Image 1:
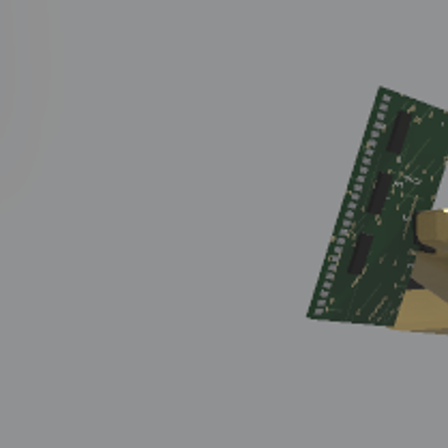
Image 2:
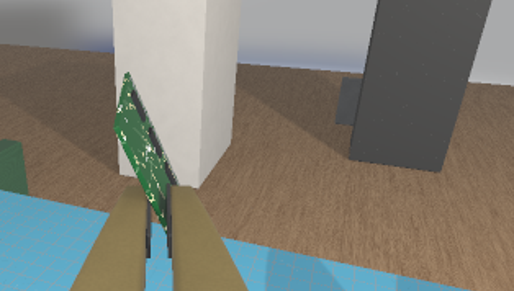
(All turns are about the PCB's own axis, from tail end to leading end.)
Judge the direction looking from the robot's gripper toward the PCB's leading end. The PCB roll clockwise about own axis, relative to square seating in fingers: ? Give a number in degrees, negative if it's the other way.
-22

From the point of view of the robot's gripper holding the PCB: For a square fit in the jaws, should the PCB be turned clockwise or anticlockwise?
Clockwise

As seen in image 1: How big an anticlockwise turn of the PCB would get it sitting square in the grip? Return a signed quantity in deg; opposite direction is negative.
22

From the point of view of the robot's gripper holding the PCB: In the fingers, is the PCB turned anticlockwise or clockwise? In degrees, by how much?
22° anticlockwise
